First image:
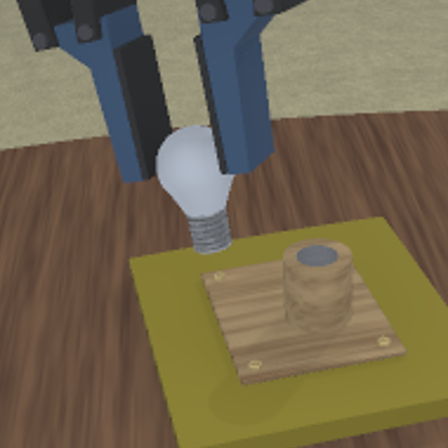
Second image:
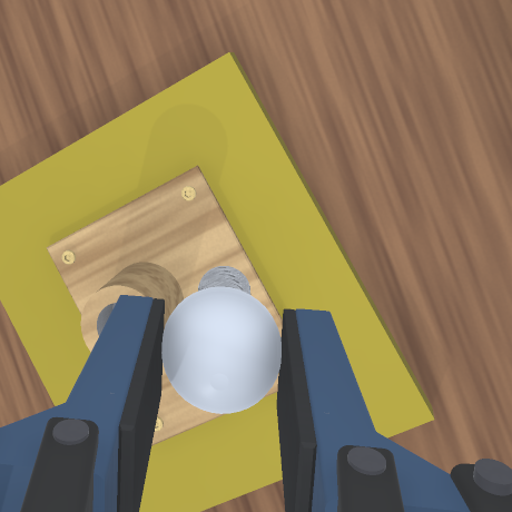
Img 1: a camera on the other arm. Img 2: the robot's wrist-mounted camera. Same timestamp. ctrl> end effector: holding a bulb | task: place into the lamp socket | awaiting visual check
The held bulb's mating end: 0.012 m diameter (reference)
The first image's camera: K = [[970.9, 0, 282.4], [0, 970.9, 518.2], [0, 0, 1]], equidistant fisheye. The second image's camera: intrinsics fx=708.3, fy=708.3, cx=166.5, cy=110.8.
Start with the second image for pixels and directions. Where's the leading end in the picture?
(224, 289)
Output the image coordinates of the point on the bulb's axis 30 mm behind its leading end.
(220, 359)
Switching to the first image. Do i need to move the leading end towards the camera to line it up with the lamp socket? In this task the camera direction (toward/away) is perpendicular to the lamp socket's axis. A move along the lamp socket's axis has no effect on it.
no
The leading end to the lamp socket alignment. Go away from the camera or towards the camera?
away
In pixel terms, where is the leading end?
(213, 246)
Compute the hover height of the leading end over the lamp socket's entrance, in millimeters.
8.9 mm
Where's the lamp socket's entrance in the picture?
(317, 255)
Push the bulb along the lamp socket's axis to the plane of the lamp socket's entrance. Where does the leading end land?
(215, 271)
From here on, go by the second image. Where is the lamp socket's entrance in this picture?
(120, 327)
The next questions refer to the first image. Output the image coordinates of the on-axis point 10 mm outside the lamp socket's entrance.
(316, 227)
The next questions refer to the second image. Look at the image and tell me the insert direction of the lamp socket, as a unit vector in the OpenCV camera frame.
[0.26, -0.06, 0.96]
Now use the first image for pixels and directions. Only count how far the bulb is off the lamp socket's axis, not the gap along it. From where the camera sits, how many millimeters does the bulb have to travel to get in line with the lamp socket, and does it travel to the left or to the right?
31.0 mm, to the right
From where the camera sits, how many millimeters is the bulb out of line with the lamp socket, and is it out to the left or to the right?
31.0 mm, to the left
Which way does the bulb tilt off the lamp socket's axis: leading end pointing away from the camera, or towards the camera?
towards
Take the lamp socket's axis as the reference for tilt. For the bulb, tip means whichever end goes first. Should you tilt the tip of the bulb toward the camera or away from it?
away
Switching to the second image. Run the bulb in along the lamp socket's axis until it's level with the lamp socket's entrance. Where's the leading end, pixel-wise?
(231, 277)
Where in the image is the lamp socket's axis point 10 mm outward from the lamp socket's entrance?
(106, 342)
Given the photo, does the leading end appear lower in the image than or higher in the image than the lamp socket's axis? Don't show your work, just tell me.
higher
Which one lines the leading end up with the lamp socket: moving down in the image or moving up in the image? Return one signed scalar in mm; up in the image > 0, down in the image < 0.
-14.8
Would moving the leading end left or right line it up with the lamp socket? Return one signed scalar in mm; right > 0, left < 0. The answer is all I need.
-27.8
